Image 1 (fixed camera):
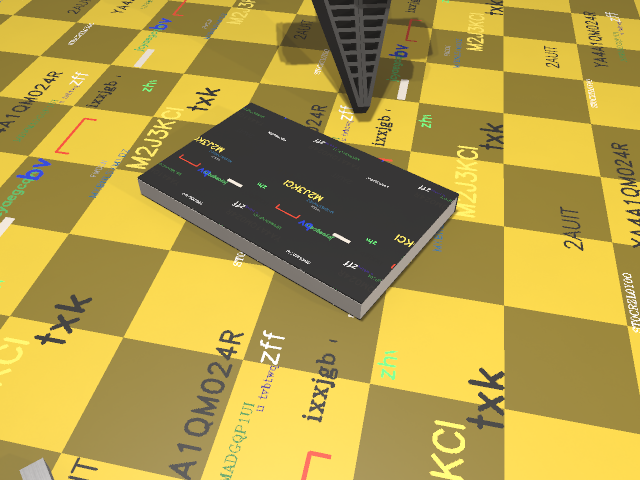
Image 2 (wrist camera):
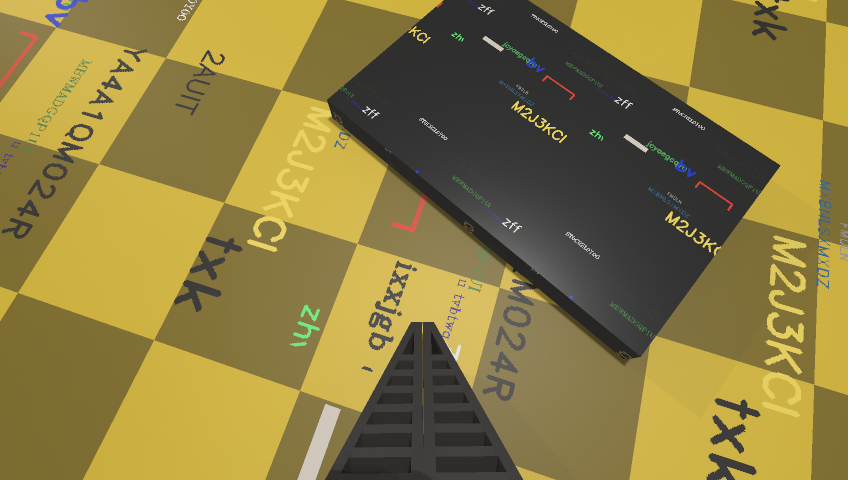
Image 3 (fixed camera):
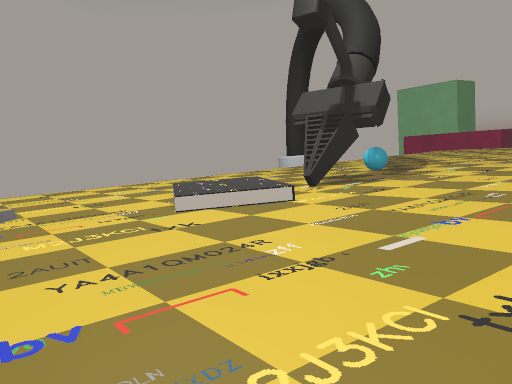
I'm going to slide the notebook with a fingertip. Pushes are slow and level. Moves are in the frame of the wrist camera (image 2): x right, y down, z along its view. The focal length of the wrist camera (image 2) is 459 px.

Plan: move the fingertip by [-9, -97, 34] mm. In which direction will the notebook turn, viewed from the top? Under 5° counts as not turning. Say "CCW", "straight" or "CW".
CW
